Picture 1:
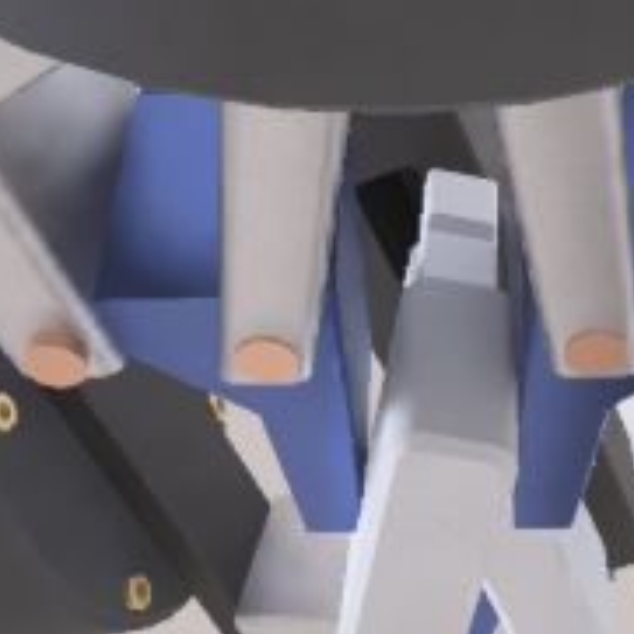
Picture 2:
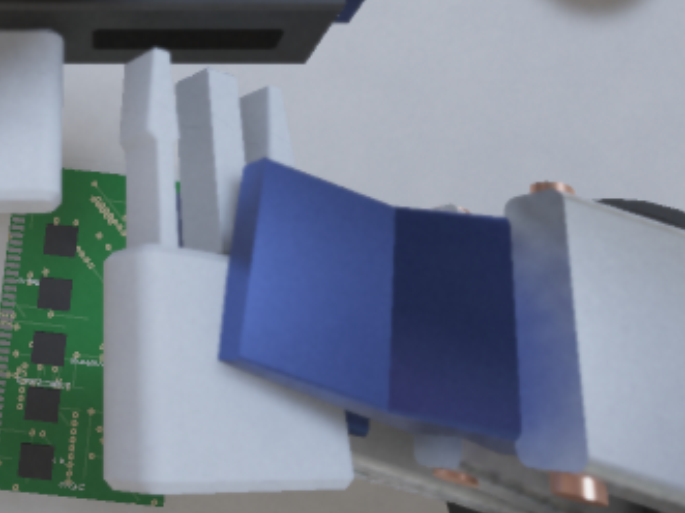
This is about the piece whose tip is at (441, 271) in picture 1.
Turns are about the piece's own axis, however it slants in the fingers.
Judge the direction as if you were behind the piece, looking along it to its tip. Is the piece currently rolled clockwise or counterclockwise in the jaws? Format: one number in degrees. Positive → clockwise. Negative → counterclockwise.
13
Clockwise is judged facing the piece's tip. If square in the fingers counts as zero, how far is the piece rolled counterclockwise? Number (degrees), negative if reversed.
13
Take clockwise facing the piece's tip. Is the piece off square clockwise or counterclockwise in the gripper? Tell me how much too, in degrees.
13° counterclockwise
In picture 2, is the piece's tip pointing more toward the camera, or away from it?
Away
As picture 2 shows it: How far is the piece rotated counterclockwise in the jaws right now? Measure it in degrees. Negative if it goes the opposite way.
-13
